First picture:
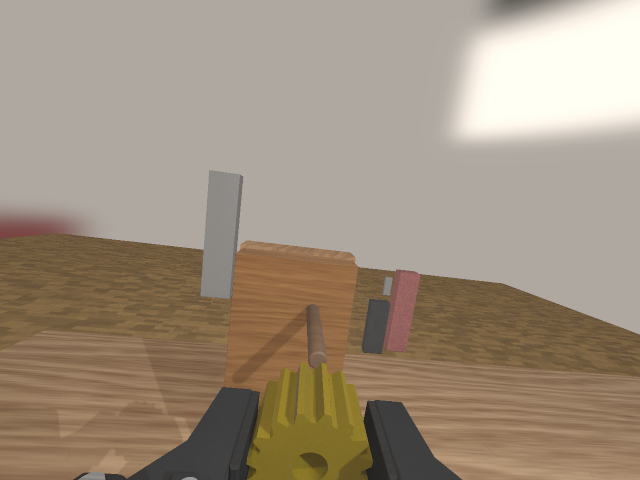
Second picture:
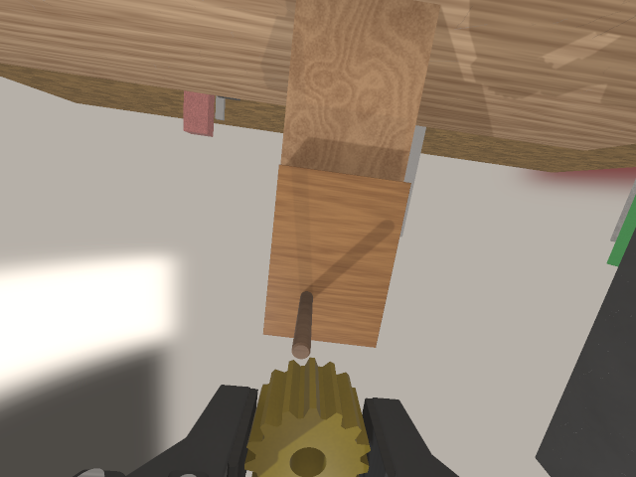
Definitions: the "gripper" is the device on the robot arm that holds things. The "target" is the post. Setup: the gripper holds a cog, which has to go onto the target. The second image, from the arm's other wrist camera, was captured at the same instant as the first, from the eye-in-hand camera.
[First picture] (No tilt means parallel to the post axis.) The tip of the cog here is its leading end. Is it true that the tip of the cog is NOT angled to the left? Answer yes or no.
yes

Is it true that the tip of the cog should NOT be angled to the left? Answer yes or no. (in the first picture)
no

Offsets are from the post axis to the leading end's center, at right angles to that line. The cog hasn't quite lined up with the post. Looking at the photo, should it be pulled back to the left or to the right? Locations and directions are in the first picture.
It should be pulled back to the right.

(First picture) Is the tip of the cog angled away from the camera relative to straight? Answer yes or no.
no
